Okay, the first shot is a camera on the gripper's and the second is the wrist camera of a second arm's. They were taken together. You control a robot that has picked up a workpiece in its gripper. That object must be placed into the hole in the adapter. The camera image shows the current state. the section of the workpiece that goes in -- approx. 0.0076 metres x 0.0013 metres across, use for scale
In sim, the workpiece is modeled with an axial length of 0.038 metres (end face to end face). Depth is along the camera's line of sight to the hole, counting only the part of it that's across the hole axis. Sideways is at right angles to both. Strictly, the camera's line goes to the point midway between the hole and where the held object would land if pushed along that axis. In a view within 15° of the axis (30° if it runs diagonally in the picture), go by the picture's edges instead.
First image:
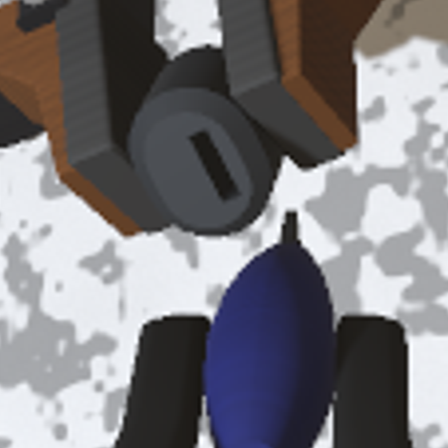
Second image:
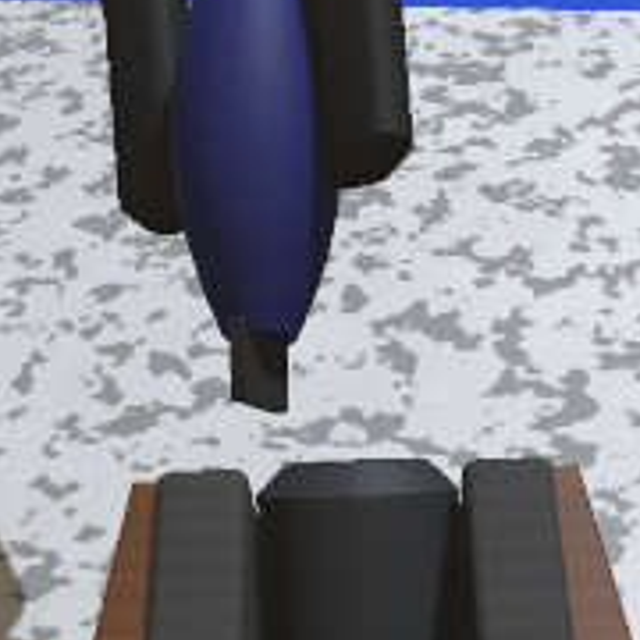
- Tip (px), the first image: [294, 238]
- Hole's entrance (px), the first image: [214, 165]
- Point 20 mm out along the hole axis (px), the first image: [180, 244]
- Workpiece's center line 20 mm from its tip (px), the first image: [274, 349]
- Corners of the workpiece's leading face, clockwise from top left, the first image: [285, 209], [297, 208], [303, 267], [291, 267]
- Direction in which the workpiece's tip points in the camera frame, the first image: [0.06, -0.45, 0.89]
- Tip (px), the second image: [260, 407]
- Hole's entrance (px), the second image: [328, 462]
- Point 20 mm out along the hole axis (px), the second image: [316, 182]
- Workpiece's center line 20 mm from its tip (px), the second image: [258, 164]
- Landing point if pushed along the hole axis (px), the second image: [263, 462]
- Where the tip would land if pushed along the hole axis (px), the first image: [300, 221]

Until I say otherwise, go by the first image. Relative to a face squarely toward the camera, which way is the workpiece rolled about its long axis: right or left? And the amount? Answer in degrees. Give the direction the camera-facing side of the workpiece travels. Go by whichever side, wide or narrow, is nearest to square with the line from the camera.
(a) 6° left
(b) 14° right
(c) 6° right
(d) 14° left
d

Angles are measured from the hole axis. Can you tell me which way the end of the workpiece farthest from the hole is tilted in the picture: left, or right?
Right

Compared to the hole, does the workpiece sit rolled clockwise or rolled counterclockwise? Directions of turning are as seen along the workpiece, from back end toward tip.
Clockwise

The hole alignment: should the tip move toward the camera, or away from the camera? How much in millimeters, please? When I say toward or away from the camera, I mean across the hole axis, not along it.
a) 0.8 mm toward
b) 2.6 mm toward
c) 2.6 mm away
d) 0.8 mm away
b

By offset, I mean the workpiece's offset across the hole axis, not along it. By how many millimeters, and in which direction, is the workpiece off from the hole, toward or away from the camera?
2.6 mm away from the camera

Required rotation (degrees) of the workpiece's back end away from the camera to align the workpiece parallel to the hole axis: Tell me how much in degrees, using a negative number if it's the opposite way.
-7

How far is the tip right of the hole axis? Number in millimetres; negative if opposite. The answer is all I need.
11.0

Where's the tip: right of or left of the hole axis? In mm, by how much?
11.0 mm right

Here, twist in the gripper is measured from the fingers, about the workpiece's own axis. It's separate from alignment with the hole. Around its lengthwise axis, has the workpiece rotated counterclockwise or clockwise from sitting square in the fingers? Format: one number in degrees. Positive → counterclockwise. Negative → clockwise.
4
